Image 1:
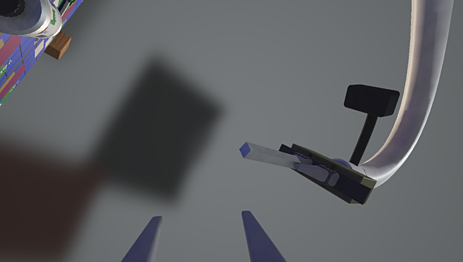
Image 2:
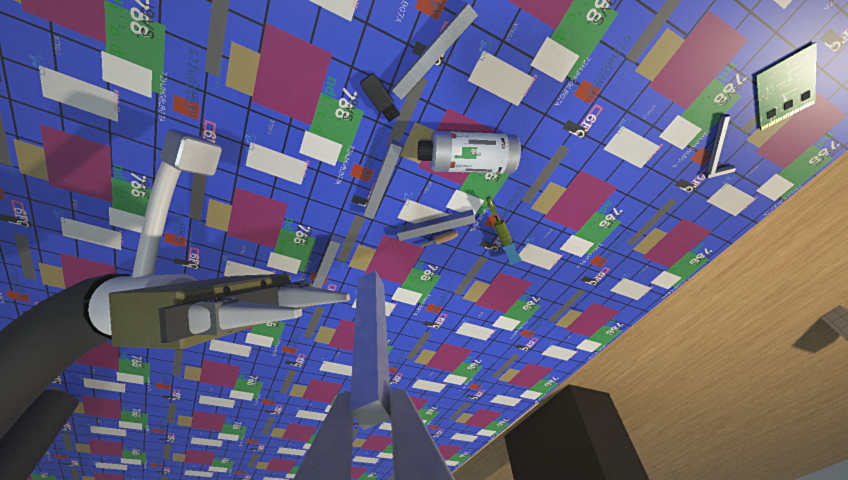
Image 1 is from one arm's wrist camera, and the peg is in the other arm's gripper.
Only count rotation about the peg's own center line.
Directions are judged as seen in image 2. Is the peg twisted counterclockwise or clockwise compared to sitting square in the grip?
counterclockwise
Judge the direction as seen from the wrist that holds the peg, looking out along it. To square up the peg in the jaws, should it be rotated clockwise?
yes
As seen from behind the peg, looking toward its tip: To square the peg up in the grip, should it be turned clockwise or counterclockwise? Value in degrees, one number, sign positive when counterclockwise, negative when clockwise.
-26
